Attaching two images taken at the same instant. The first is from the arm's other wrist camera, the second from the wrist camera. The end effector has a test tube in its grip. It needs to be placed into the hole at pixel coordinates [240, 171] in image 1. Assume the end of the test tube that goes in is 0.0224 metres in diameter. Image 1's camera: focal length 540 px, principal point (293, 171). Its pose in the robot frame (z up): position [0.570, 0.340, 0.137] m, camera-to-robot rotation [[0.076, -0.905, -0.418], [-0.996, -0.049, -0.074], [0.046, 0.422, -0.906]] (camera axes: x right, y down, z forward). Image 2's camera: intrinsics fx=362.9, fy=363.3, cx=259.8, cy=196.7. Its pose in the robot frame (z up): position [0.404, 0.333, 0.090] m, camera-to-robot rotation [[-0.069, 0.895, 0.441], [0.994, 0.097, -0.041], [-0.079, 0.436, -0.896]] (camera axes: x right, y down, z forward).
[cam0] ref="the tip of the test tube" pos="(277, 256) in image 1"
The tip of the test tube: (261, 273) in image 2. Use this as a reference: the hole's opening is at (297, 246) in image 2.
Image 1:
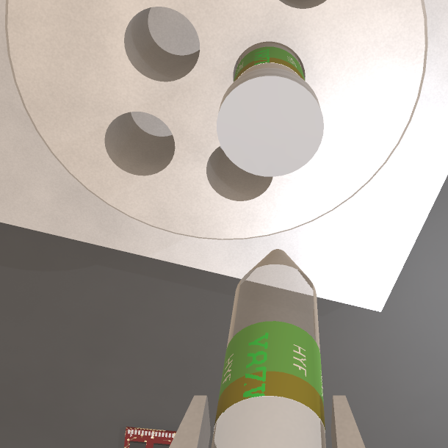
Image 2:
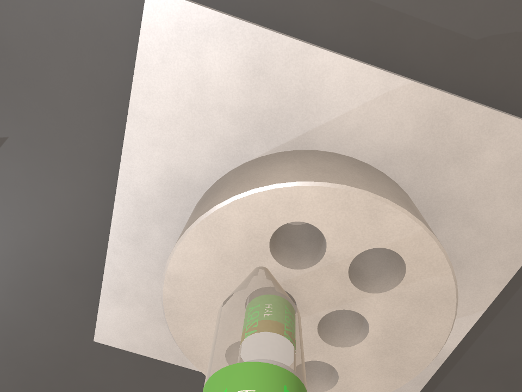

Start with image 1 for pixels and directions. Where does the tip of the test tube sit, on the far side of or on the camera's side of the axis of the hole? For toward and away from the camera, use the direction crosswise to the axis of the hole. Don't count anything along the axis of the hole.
far side
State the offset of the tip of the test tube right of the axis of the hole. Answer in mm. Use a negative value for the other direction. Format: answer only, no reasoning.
13.2
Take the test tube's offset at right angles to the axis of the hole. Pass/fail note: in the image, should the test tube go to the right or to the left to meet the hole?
To the left
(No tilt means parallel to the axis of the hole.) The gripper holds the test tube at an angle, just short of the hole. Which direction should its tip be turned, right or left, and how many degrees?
Left, 3 degrees
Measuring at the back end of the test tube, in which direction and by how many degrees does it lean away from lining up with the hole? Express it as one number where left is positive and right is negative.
+3°
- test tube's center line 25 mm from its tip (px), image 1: (275, 309)
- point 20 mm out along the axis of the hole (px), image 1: (237, 197)
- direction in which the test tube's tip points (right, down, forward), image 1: [0.00, -0.42, 0.91]
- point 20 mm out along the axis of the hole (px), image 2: (298, 276)
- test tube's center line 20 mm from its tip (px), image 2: (258, 320)
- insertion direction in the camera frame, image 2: [0.08, -0.44, 0.90]
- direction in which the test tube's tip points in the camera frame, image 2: [0.03, -0.44, 0.90]
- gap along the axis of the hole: 35.5 mm
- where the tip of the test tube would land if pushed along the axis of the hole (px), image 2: (267, 218)
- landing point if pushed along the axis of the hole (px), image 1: (275, 202)
